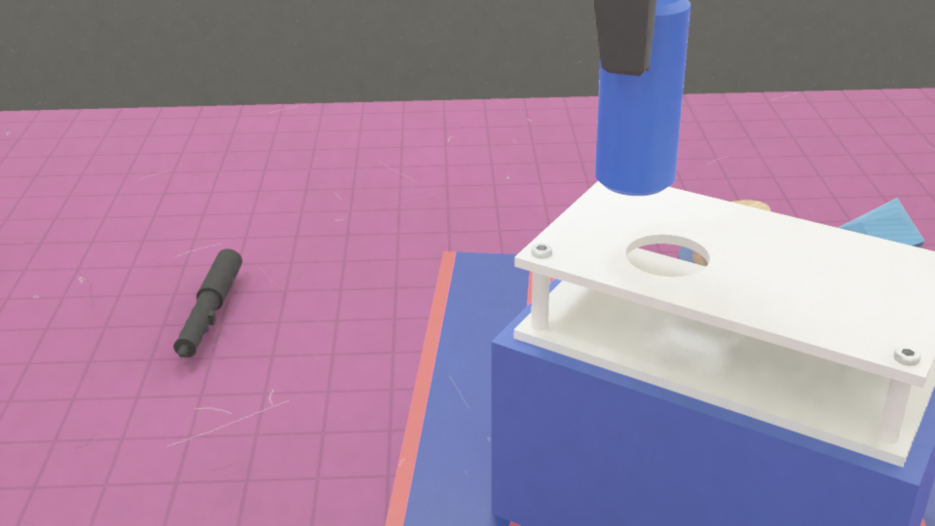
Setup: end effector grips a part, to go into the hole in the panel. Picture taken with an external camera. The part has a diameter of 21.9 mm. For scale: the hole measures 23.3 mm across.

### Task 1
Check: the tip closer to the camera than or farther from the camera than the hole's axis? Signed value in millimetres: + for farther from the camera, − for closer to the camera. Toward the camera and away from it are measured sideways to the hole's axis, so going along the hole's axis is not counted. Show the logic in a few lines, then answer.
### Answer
Tip at x=634, y=182, hole at x=667, y=254
Gap along the axis ≈ 19.2 mm
Pushed straight in, it lands at x=629, y=242
Its miss has a component of 9.2 px farther from the camera
Scale that way ≈ 1.78 px/mm
Offset = 9.2 / 1.78 = 5.2 mm
So: 5.2

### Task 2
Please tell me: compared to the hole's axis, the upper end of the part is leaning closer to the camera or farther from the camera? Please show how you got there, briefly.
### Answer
If it were straight, the part would be seen about 63° from end-on
It's seen about 65° from end-on
Its upper end leans 65 - 63 = 2° farther from the camera, so its tip points closer to the camera
So: Farther

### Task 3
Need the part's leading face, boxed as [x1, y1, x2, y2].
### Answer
[601, 168, 667, 196]

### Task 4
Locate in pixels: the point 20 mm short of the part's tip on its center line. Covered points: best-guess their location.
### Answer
x=639, y=113

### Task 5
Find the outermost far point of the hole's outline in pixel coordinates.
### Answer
x=668, y=234

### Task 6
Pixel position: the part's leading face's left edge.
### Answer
x=601, y=180

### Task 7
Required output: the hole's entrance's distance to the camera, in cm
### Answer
31.0 cm

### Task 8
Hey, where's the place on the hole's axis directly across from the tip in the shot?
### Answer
x=673, y=193

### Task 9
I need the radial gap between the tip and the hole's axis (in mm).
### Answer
11.9
